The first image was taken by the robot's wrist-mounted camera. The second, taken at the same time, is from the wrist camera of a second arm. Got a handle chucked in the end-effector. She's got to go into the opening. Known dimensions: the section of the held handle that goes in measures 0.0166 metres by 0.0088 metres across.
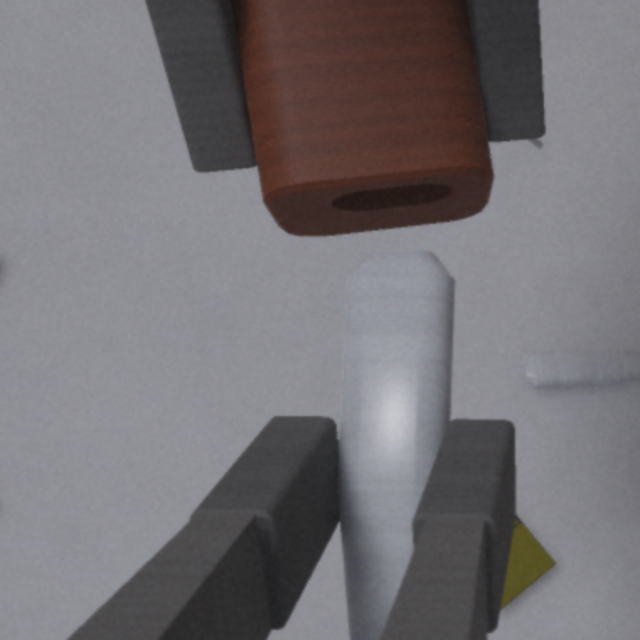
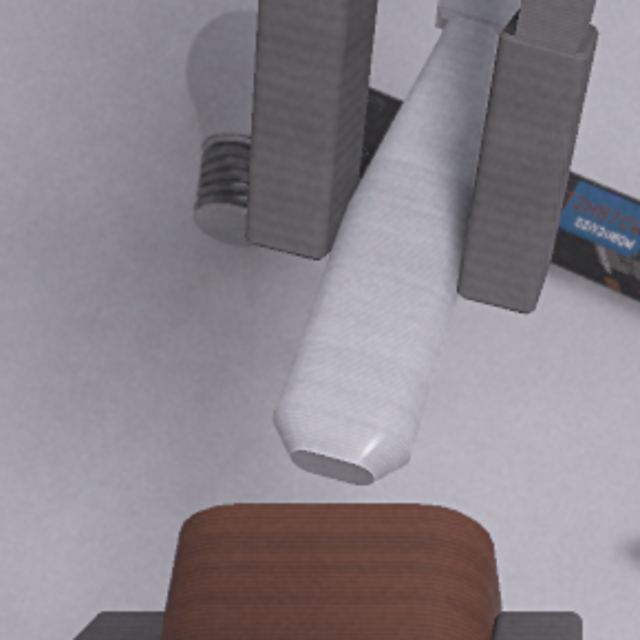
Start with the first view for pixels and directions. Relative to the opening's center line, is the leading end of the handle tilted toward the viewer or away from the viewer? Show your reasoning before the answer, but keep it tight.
If it were straight, the handle would be seen about 77° from end-on
It's seen about 73° from end-on
Its back end leans 77 - 73 = 4° toward the viewer, so its leading end points away from the viewer
Final answer: away
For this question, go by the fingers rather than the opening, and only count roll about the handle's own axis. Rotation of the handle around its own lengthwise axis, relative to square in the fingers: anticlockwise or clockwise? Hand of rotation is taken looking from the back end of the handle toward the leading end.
anticlockwise
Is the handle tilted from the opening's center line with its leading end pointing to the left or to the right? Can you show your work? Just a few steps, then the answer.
Leading end at (402, 254)
50 mm back along its center line: (388, 582)
If it were straight, that would be at (454, 574)
The difference has a component of 64.6 px to the left
At about 6.75 px/mm, that's 64.6 / 6.75 = 9.6 mm
Its back end leans asin(9.6 / 50) = 11° that way, so its leading end points to the right
Final answer: right
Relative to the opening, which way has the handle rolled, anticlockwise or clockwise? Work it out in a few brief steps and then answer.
Across its leading end, its midline runs from (371, 254) to (434, 254)
Matched to the opening, that would run from (369, 252) to (435, 256)
So it's rolled about 12° anticlockwise
Final answer: anticlockwise
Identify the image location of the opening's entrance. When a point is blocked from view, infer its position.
(393, 197)
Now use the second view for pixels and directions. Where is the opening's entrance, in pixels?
(328, 547)
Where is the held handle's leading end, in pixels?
(332, 468)
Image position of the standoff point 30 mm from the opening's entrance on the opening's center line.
(352, 346)
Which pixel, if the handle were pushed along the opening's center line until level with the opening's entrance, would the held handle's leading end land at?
(323, 536)
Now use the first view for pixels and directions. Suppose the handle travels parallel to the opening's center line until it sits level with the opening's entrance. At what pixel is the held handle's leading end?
(392, 193)
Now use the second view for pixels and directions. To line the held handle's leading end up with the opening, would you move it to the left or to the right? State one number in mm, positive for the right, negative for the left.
0.6
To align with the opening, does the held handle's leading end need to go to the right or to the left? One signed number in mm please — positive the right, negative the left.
0.6
